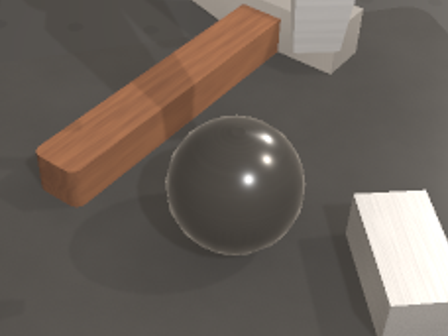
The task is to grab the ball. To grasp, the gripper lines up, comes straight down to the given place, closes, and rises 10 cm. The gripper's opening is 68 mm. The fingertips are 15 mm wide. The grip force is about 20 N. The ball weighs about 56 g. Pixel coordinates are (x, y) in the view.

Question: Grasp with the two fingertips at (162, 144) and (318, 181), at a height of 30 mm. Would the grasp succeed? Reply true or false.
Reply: true
